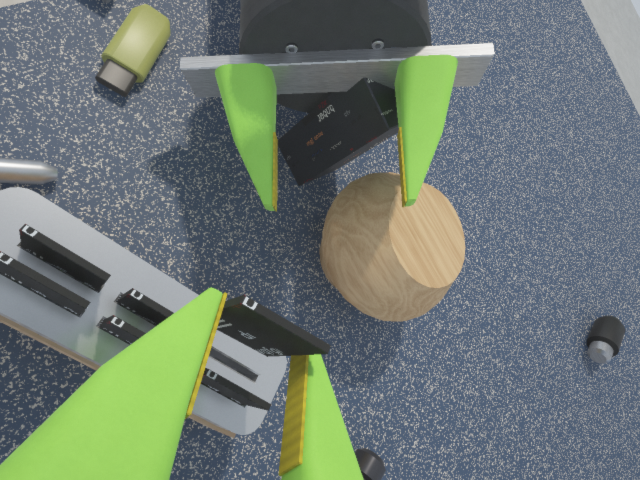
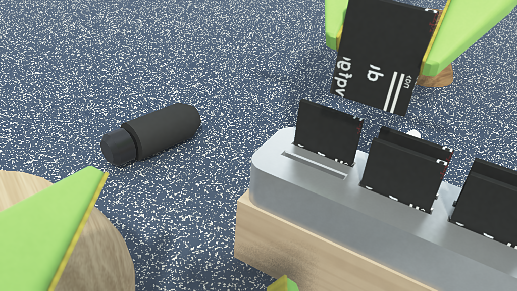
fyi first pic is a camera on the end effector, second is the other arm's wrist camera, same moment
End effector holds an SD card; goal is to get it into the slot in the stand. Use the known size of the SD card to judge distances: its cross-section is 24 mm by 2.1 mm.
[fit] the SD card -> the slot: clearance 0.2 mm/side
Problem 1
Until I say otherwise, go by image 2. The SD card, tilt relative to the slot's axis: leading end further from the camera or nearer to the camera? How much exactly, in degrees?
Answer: further, 1 degree

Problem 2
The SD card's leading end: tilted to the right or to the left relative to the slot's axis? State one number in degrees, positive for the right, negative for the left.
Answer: -1

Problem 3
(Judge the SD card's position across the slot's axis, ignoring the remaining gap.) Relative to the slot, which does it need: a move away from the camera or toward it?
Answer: away

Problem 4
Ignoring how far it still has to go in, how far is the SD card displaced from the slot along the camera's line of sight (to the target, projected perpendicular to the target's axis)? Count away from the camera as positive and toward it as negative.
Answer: -5.7 mm
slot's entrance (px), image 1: (229, 362)
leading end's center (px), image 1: (233, 334)
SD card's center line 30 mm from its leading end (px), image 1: (283, 326)
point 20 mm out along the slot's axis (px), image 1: (253, 363)
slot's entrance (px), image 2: (313, 164)
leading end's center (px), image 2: (366, 103)
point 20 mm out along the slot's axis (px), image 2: (321, 117)
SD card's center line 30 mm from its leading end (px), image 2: (391, 8)
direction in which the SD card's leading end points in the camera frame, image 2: [-0.08, 0.80, 0.60]
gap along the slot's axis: 31.4 mm
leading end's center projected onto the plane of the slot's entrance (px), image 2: (347, 181)
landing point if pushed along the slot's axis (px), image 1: (198, 337)

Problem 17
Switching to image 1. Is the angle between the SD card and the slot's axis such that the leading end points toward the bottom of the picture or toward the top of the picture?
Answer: down

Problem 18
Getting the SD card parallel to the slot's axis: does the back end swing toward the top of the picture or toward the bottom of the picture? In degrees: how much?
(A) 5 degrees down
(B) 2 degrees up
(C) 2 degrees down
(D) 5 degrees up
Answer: C

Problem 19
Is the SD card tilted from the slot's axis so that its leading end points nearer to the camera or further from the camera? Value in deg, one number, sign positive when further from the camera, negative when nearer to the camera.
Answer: 1
